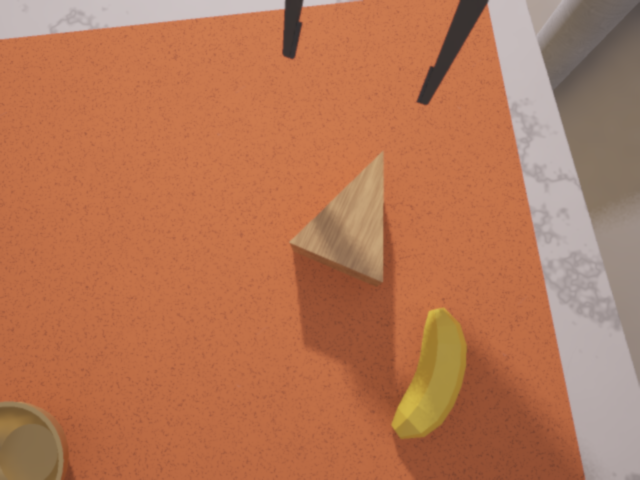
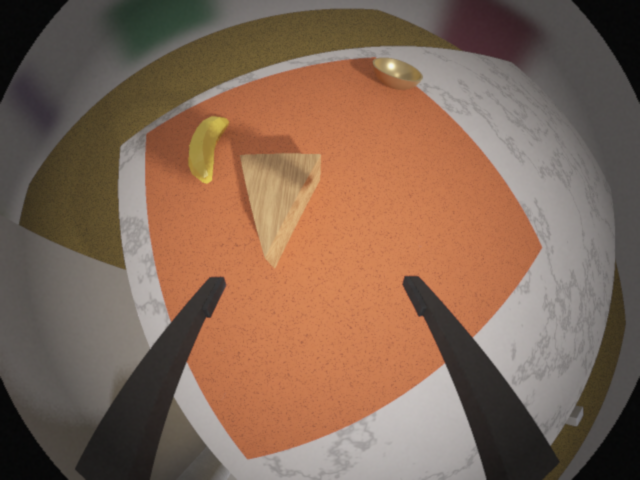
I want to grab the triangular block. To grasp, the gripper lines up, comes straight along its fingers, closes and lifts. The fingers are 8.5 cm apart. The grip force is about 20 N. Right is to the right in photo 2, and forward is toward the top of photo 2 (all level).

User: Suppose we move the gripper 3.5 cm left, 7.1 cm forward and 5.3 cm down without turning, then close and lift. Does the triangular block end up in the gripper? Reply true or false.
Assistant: true

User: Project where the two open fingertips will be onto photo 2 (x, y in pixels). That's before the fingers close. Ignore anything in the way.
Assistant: [222, 201] and [324, 199]

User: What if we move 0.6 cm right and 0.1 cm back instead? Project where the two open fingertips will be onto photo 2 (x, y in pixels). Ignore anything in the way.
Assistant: [236, 284] and [413, 282]

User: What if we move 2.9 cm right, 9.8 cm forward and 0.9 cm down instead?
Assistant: [295, 136] and [413, 143]
